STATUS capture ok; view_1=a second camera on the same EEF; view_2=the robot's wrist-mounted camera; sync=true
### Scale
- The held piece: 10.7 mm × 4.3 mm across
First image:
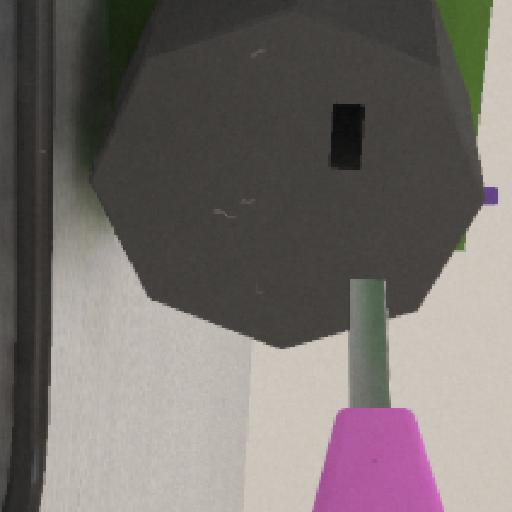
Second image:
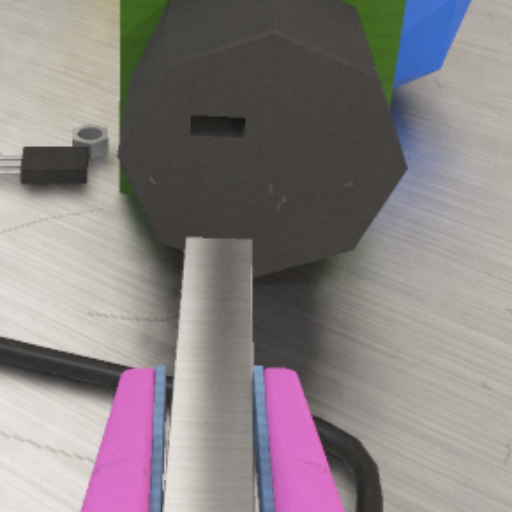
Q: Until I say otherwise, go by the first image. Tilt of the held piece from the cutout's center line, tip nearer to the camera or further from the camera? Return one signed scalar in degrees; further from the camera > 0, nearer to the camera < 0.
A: 2
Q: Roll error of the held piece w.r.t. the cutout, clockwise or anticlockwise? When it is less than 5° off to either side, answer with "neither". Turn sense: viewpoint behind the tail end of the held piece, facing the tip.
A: neither
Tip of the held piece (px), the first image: (366, 317)
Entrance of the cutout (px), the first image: (347, 137)
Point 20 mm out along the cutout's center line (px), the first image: (346, 208)
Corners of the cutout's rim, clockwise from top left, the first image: (333, 103), (365, 105), (360, 170), (329, 168)
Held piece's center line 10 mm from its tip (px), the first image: (367, 368)
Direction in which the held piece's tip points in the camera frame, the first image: [0.00, -0.42, 0.91]
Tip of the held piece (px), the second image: (218, 249)
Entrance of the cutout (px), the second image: (217, 126)
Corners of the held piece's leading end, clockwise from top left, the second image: (185, 237), (251, 239), (251, 260), (185, 258)
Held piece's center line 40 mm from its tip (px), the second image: (211, 439)
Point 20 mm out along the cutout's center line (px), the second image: (218, 179)
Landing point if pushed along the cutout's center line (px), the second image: (217, 116)
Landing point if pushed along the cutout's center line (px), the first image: (363, 137)
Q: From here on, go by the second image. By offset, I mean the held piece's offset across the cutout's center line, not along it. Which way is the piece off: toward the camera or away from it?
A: Toward the camera, 2 mm.
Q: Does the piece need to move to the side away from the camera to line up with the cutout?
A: Yes
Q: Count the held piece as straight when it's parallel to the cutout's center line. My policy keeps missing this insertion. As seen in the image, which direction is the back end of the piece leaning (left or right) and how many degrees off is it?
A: Left, 2 degrees
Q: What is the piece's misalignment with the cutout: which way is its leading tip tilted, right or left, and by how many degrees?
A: Right, 2 degrees
